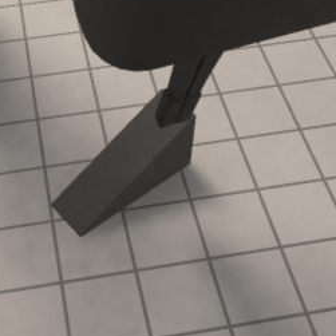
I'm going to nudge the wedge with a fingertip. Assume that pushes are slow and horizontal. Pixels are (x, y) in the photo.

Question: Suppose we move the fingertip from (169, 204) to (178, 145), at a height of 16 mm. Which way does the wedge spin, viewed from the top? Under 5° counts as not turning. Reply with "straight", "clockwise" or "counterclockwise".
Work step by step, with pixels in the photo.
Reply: In the photo, it goes mostly up.
The center of mass is at (138, 158).
The push's line passes right of the center of mass.
Pushing up, right of the center of mass, turns it counterclockwise.
Answer: counterclockwise
